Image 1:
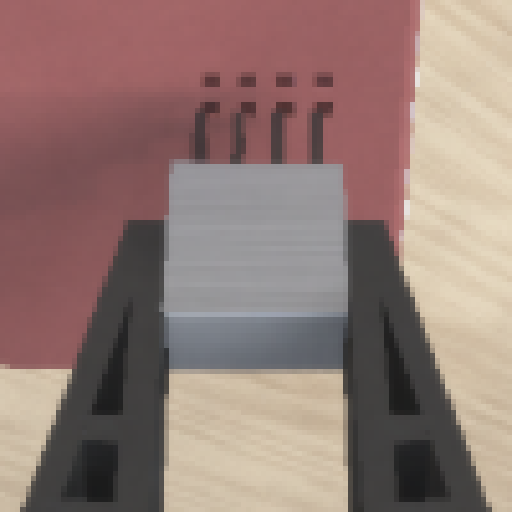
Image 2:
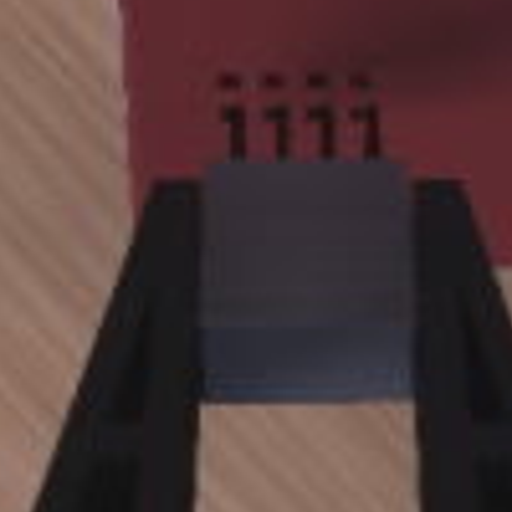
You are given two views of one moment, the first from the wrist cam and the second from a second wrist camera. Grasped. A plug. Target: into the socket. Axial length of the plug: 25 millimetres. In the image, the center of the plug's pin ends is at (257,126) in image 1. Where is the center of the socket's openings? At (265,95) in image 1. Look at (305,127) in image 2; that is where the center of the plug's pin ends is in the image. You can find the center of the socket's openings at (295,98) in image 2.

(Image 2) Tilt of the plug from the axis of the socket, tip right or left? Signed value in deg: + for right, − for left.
0
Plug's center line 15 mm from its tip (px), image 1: (256,251)
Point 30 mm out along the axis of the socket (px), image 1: (266,342)
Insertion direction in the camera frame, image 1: [0.00, -0.58, 0.81]
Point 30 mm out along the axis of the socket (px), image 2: (294,392)
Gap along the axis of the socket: 3.8 mm
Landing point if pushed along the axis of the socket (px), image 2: (304,95)
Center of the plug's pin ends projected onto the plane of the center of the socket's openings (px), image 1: (257,99)

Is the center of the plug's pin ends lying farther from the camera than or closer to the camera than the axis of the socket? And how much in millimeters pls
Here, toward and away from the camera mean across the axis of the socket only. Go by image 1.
0.4 mm farther
